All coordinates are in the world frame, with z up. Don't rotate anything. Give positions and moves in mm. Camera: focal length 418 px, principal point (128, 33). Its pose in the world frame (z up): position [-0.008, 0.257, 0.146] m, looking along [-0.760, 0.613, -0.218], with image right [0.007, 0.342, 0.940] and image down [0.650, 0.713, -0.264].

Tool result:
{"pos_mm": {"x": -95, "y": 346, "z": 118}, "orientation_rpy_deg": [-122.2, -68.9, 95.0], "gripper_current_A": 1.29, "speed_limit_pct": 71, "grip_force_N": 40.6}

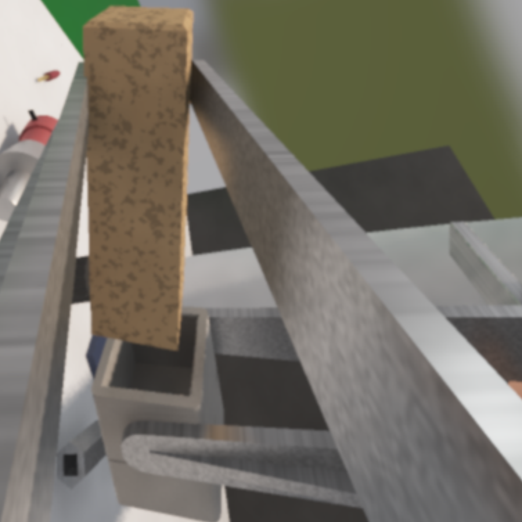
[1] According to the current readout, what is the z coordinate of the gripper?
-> 118
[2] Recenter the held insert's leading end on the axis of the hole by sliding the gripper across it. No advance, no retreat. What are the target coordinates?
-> {"x": -93, "y": 345, "z": 120}
